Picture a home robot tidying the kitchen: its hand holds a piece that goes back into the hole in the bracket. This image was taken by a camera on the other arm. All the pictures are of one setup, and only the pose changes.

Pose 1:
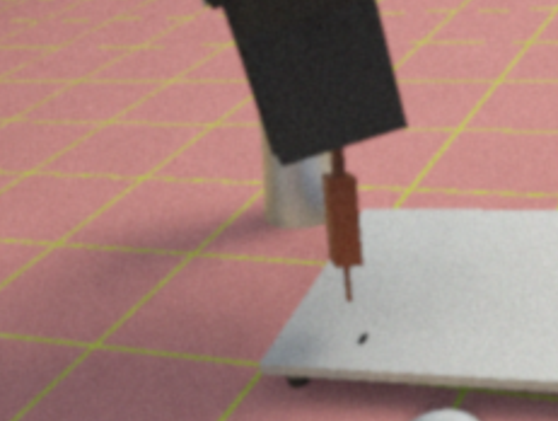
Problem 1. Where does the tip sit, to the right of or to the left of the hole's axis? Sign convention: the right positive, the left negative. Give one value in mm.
-1.5
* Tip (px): x=349, y=300

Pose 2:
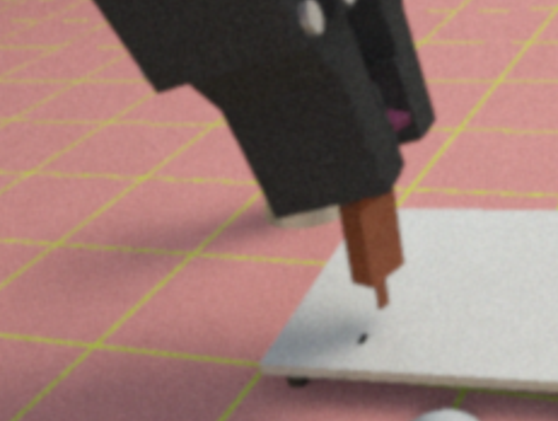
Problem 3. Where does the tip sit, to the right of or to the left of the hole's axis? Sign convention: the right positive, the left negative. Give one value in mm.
5.6
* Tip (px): x=383, y=306

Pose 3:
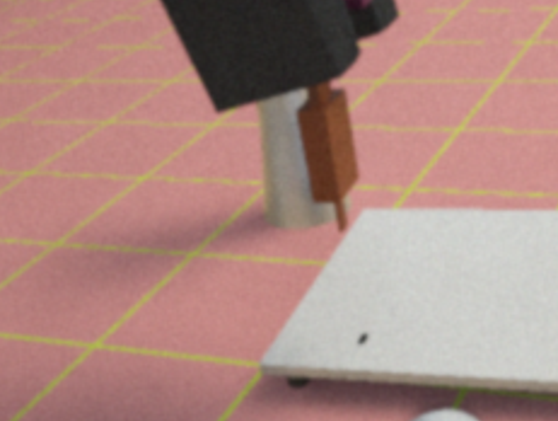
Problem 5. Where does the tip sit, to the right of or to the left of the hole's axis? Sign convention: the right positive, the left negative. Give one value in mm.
0.0
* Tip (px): x=343, y=228

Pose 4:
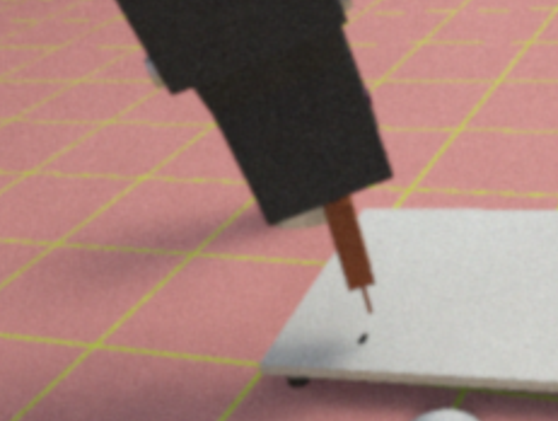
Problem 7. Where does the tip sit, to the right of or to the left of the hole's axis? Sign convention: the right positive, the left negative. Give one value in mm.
2.5
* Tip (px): x=370, y=310

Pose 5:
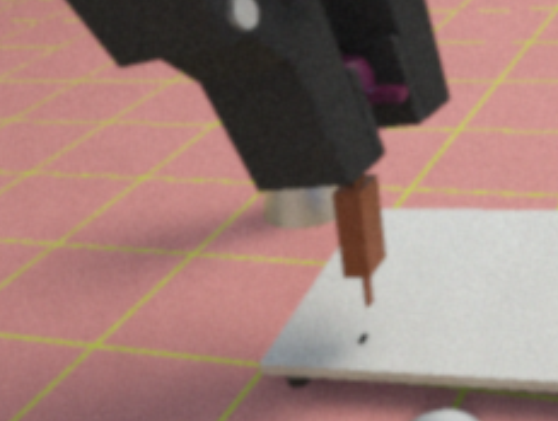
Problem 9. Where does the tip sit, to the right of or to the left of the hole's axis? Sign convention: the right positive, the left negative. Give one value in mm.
2.6
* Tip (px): x=369, y=303

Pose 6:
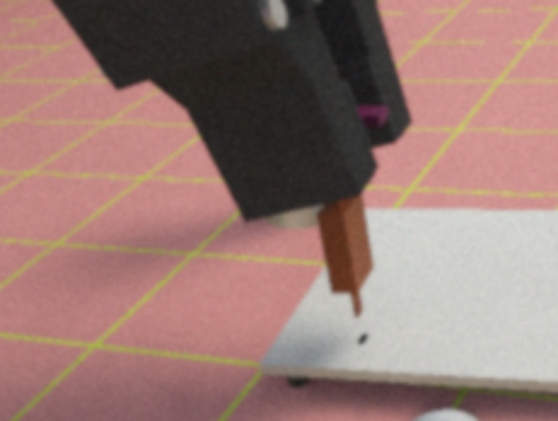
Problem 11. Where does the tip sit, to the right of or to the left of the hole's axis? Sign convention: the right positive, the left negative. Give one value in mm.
0.1
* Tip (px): x=358, y=313

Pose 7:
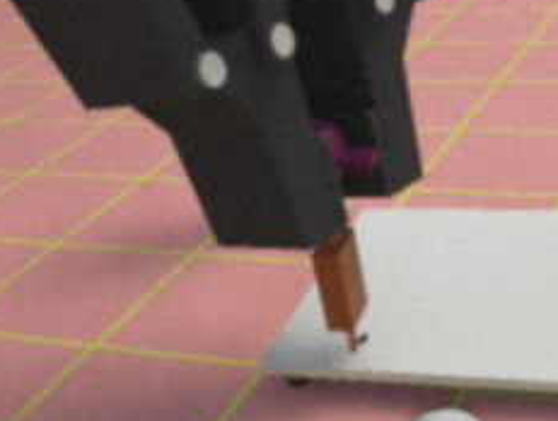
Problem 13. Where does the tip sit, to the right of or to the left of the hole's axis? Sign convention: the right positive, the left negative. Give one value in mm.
-2.0
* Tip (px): x=355, y=349
